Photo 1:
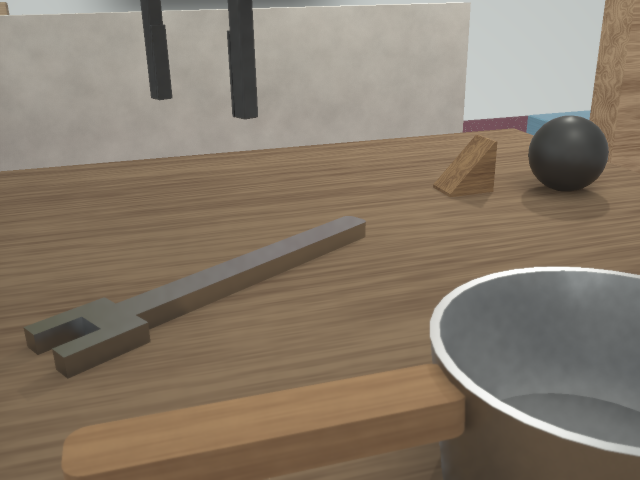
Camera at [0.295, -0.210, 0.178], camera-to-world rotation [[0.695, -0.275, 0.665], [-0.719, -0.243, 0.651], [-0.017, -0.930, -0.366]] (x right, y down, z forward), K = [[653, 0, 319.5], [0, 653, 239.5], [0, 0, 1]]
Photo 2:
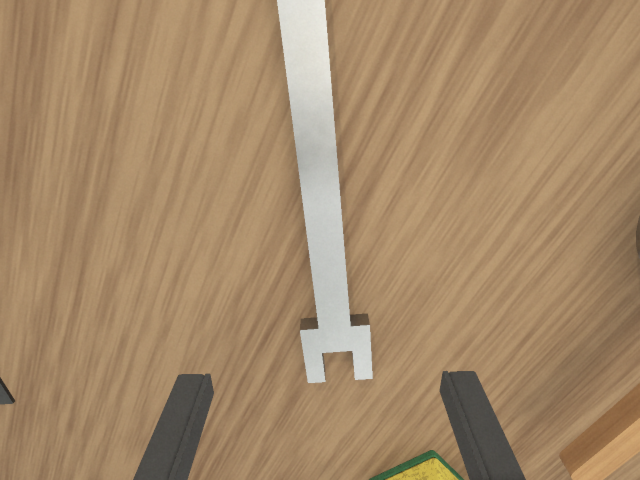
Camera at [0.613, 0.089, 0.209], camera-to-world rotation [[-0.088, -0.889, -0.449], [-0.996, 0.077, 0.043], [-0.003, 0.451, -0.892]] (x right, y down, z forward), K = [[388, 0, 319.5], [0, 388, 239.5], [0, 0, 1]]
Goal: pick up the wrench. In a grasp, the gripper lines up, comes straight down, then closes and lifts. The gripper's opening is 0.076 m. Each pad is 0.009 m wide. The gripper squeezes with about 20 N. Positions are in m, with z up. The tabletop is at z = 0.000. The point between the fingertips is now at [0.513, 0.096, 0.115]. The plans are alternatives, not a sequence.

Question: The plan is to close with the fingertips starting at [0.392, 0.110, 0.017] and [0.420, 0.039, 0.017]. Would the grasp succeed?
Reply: No

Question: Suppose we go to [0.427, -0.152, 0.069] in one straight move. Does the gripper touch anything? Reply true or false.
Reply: false

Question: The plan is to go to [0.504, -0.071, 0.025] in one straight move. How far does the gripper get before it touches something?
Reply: About 0.146 m

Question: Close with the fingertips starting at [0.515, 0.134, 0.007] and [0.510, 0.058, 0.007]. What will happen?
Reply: It's held firmly, and lifts cleanly.

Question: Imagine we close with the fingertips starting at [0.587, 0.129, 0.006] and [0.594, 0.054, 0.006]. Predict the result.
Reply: It swings in the fingers, since they grip too far from its center of mass.

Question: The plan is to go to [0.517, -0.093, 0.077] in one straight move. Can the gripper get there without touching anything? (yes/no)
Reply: yes

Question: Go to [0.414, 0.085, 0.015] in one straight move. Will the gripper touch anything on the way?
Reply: No.

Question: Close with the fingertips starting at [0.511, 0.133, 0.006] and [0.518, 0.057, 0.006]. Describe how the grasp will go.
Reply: It's held firmly, and lifts cleanly.

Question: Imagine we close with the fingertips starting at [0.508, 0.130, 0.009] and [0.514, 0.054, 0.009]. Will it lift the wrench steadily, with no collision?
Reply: Yes

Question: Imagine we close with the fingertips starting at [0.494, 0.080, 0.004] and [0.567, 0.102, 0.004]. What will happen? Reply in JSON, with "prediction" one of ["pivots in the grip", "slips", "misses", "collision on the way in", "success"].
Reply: {"prediction": "collision on the way in"}

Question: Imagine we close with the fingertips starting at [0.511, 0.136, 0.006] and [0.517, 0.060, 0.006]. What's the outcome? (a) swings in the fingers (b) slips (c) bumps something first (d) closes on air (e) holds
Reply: e
